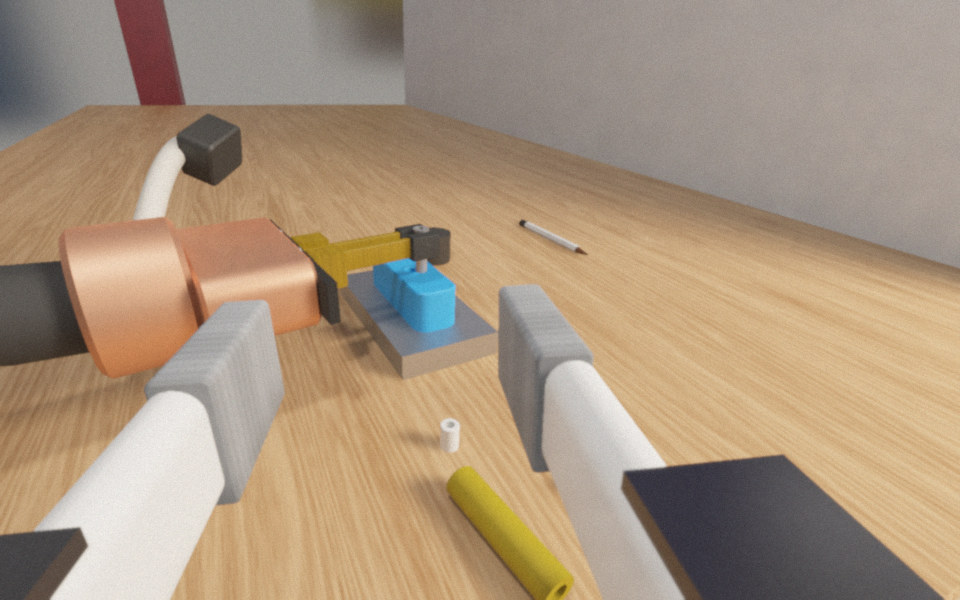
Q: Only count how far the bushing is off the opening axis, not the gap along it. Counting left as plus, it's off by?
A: -7 mm
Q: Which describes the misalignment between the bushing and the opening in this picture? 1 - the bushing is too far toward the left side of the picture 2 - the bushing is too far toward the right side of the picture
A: 2
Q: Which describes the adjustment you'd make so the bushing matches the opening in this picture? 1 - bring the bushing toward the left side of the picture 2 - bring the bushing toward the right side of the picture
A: 1
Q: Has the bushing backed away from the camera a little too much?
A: No
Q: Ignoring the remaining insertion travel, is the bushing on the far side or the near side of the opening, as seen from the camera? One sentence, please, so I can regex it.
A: It is on the near side.
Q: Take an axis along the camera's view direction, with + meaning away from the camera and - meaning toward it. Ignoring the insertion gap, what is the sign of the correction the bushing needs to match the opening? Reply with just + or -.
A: +
